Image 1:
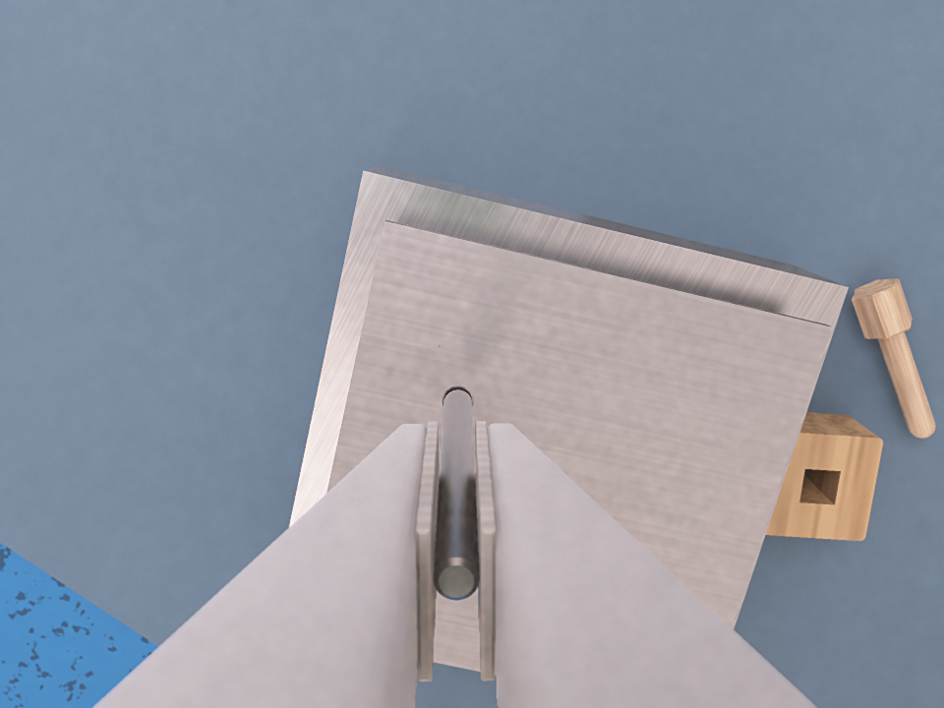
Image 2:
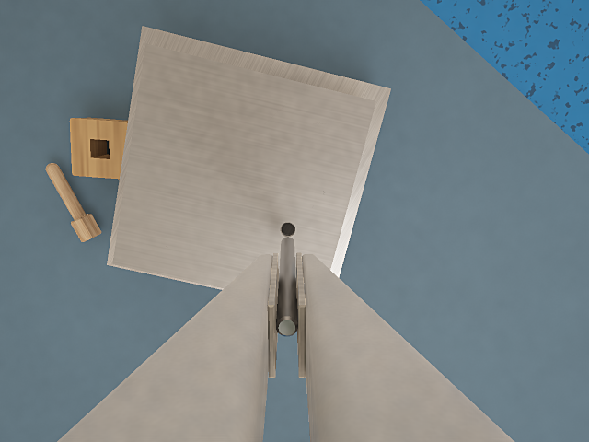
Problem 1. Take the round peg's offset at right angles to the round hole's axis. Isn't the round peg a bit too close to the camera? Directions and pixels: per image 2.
No
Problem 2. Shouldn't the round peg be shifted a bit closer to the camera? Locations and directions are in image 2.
Yes
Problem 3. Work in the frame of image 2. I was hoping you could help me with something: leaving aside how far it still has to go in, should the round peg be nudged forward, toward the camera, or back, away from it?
forward
